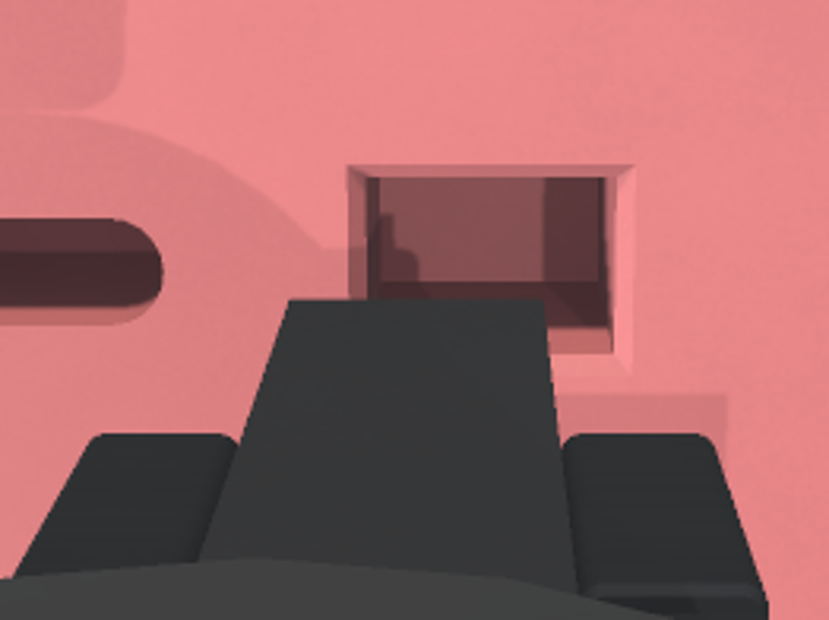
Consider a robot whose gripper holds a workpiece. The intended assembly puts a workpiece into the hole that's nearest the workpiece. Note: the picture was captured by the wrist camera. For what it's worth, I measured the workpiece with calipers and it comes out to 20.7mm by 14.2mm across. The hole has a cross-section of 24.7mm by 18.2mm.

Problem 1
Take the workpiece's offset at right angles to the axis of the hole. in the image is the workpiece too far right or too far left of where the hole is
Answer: too far left
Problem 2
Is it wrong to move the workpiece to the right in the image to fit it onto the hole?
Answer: No
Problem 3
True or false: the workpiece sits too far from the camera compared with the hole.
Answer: True
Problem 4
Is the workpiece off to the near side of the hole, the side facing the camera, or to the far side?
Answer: far
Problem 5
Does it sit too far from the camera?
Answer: Yes.
